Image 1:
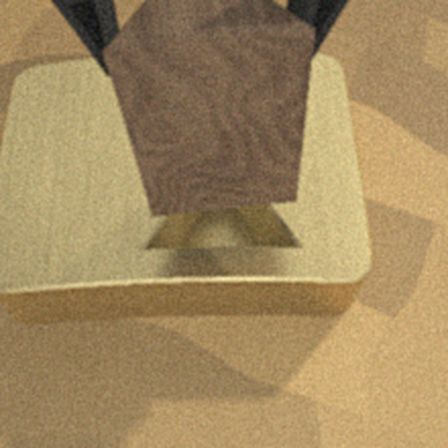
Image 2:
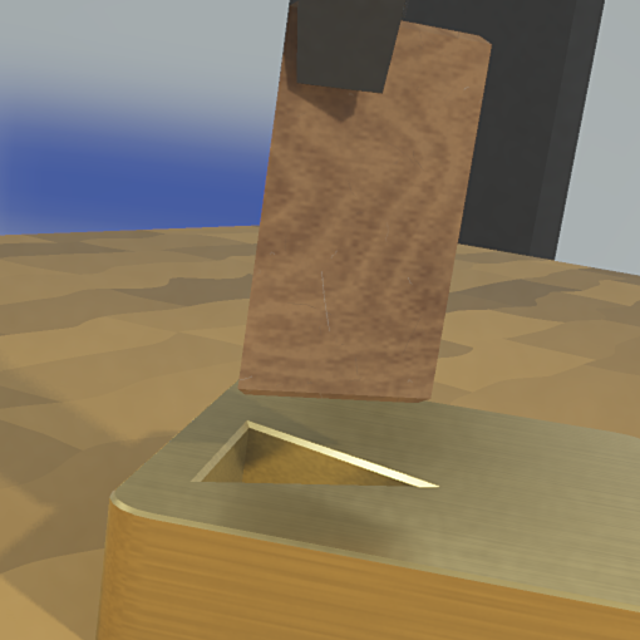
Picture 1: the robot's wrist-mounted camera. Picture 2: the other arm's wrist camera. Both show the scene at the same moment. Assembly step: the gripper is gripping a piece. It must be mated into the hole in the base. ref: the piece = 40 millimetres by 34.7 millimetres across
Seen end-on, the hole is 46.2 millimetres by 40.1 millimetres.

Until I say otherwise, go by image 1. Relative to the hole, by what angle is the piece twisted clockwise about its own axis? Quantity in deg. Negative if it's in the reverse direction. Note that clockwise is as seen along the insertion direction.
-5
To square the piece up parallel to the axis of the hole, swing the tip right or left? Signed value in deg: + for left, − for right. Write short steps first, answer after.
Tip at [220, 178]
50 mm back along its center line: [208, 54]
If it were straight, that would be at [218, 54]
The difference has a component of 10.3 px left
At about 4.66 px/mm, that's 10.3 / 4.66 = 2.2 mm
Its rear end leans asin(2.2 / 50) = 3° that way, so its tip points right
Answer: 3
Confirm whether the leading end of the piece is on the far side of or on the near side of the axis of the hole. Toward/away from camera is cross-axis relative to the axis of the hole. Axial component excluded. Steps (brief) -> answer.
Image 1: tip at [220, 178], hole at [220, 208]
Image 2: tip at [308, 386], hole at [292, 460]
Let g be the gap along the axis, d the offset away from image 1's camera, and s the offset to the right in image 1
s ≈ 0.0 mm
In image 1 it looks 9.1 mm out along the axis: 0.55 g + 0.84 d = 9.1
In image 2 it looks 14.4 mm out along the axis: 0.96 g - 0.04 d - 0.27 s = 14.4
Solving: g = 15.0 mm, d = 1.0 mm
Answer: Far side
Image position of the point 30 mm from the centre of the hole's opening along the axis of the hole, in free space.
[220, 149]
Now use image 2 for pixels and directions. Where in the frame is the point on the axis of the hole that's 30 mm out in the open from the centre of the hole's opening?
[314, 308]
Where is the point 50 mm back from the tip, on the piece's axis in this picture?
[348, 117]
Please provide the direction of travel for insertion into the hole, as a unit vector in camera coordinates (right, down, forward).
[-0.12, 0.95, 0.27]
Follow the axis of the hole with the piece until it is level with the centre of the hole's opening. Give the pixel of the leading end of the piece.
[297, 461]
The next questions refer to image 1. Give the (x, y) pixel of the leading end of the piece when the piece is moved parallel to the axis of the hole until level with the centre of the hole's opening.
[220, 206]
